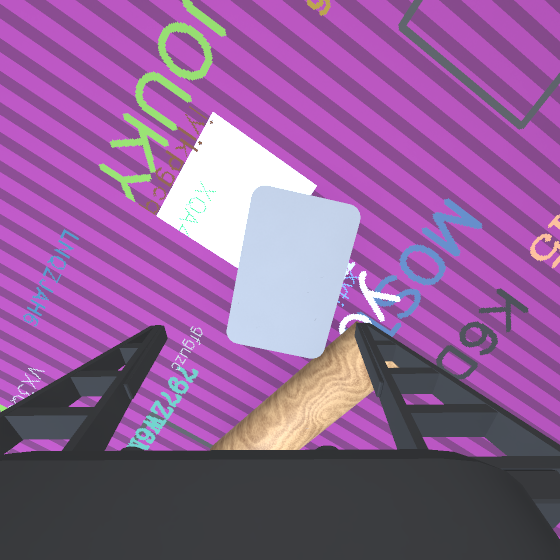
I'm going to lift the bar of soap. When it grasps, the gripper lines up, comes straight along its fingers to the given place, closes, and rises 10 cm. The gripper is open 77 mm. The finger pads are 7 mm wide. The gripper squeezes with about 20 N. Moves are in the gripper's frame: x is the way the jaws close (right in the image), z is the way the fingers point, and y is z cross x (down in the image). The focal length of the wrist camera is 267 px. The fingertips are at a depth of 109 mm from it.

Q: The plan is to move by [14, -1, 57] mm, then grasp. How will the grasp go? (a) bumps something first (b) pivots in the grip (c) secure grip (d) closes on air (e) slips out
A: c

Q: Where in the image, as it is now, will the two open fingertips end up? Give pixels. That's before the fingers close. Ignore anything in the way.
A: [226, 268] and [356, 266]

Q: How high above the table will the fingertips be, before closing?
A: 4 mm
